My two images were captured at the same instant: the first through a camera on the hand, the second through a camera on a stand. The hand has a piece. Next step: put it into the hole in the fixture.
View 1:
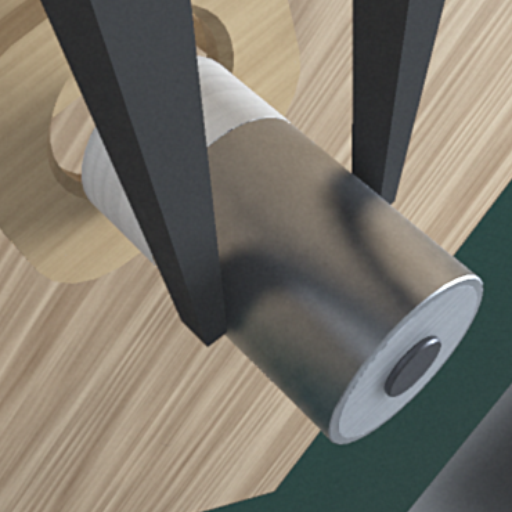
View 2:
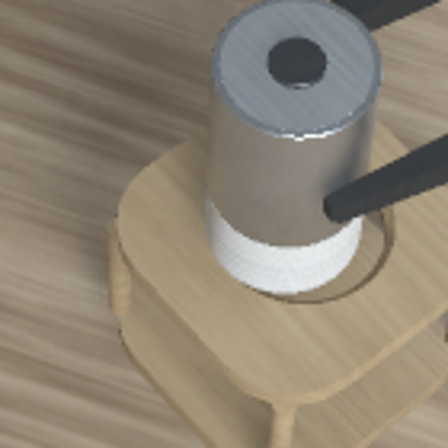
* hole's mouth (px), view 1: [146, 107]
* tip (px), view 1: [159, 137]
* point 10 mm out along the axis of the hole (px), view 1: [182, 139]
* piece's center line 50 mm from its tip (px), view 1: [358, 317]
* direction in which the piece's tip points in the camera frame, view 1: [-0.68, -0.61, 0.40]
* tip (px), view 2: [282, 225]
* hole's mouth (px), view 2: [303, 222]
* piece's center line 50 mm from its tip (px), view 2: [294, 95]
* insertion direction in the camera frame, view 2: [-0.05, 0.56, 0.83]
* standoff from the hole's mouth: 2.9 mm
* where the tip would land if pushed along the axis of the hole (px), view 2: [282, 232]
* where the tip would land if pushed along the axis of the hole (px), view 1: [149, 127]
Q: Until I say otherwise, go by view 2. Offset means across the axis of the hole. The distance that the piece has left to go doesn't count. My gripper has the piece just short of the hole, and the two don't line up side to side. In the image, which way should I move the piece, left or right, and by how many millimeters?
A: Right, 4.3 mm
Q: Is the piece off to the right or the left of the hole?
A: It's off to the left.
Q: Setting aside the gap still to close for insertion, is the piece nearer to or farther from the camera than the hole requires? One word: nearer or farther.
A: nearer
